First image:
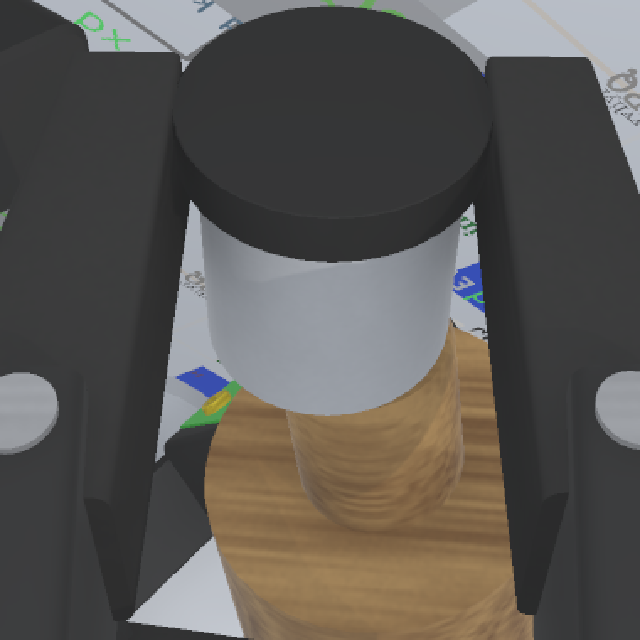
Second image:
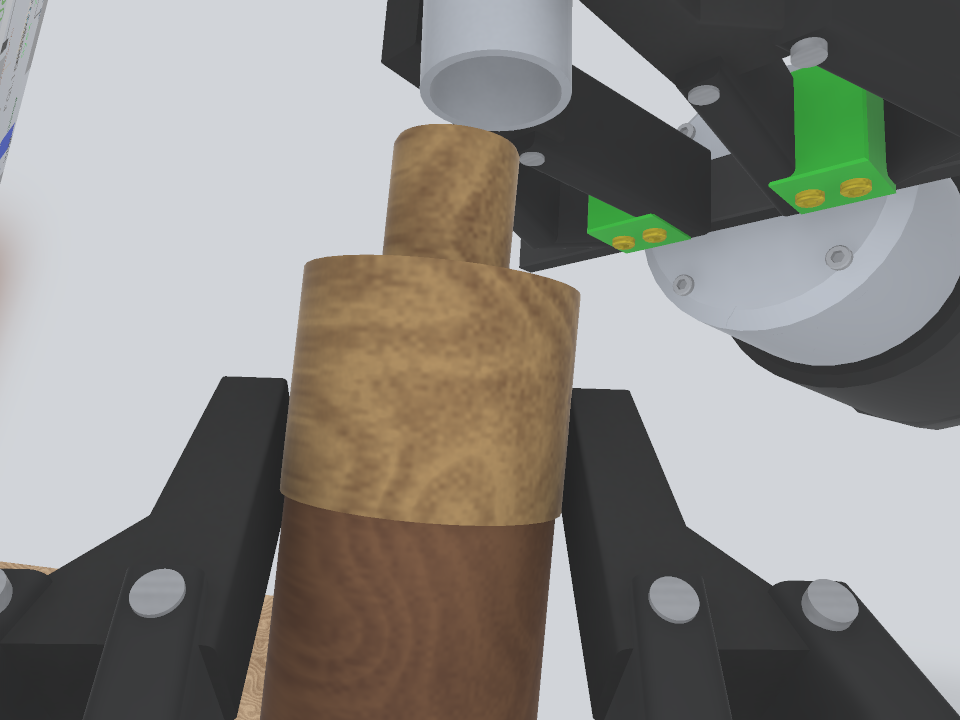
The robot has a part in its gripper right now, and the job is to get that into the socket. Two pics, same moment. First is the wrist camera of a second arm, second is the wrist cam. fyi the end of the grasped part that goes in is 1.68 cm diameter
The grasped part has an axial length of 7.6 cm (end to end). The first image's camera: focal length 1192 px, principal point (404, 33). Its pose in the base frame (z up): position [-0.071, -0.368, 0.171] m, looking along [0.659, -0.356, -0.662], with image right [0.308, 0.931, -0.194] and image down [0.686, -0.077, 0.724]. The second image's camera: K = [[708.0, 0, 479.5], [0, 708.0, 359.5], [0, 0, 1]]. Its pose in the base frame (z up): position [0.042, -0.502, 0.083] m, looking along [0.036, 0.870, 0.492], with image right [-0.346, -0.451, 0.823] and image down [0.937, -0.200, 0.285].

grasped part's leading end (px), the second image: (457, 147)
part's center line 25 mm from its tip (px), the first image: (386, 493)
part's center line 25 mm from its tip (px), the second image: (438, 333)
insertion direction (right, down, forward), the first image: [0.05, -0.79, -0.61]

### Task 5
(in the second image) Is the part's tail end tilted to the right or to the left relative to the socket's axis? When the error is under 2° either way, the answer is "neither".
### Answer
left

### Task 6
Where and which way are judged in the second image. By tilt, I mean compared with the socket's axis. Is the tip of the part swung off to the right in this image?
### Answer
Yes.
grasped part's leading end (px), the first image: (364, 336)
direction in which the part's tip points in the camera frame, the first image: [-0.07, -0.81, -0.59]
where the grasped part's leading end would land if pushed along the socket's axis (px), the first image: (367, 279)
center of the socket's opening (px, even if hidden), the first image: (329, 312)
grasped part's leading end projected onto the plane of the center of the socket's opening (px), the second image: (459, 92)
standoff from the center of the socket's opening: 7.9 mm
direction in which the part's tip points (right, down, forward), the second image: [0.10, -0.99, 0.05]
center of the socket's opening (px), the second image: (495, 94)

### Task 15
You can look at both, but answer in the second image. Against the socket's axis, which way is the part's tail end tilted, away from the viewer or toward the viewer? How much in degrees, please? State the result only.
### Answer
6° away

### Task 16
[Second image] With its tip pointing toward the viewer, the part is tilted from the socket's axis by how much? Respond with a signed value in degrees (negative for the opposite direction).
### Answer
6
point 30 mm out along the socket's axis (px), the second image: (490, 310)
